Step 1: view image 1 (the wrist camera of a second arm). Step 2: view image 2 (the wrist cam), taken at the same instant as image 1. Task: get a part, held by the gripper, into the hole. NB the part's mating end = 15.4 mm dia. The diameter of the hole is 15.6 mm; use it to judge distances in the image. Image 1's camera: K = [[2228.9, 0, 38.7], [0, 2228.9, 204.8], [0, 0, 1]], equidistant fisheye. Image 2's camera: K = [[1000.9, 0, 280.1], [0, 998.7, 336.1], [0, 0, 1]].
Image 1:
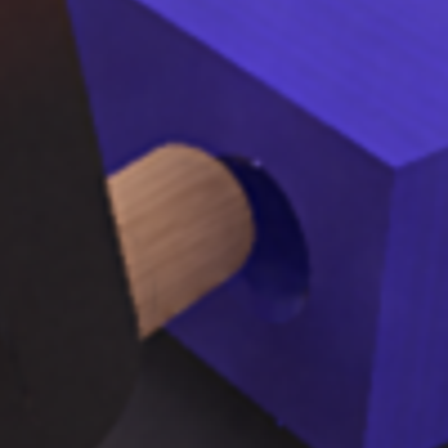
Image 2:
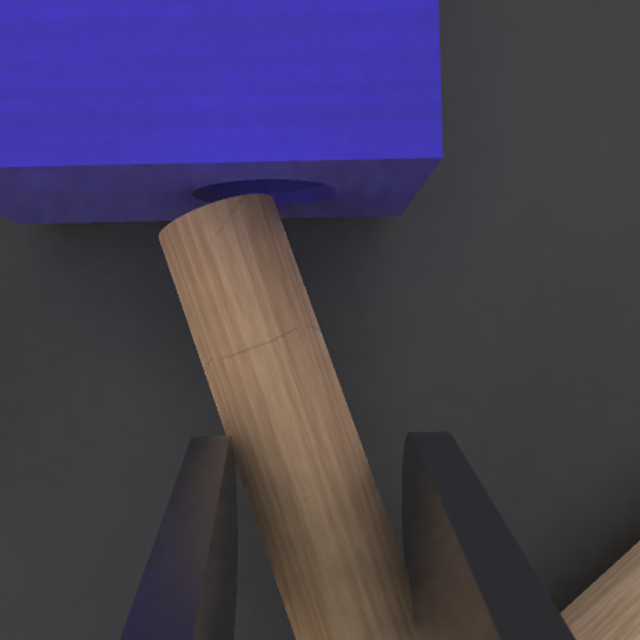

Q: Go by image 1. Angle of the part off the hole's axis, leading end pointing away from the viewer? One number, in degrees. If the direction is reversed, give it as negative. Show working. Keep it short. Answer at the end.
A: If it were straight, the part would be seen about 58° from end-on
It's seen about 41° from end-on
Its back end leans 58 - 41 = 17° toward the viewer, so its leading end points away from the viewer
Final answer: 17
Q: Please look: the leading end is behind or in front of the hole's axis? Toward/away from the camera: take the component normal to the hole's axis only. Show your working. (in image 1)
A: Image 1: leading end at (191, 214), hole at (252, 238)
Image 2: leading end at (216, 219), hole at (265, 193)
Let g be the gap along the axis, d the offset away from image 1's camera, and s the offset downward in image 1
s ≈ -4.8 mm
In image 1 it looks 5.0 mm out along the axis: 0.84 g + 0.55 d + 0.01 s = 5.0
In image 2 it looks -6.3 mm across the axis (right is positive): -0.74 d + 0.67 s = -6.3
Solving: g = 3.3 mm, d = 4.2 mm
Final answer: behind
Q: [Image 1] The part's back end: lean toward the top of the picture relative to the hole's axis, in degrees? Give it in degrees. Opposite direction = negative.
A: -8
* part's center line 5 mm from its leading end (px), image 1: (164, 231)
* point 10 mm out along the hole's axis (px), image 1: (176, 269)
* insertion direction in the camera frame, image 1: [0.82, -0.31, 0.48]
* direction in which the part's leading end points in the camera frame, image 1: [0.60, -0.36, 0.71]
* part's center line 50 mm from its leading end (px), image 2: (349, 598)
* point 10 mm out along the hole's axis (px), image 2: (266, 271)
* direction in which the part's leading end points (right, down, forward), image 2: [-0.33, -0.94, 0.13]
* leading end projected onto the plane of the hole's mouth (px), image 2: (215, 193)
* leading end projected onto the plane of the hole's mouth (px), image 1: (215, 204)
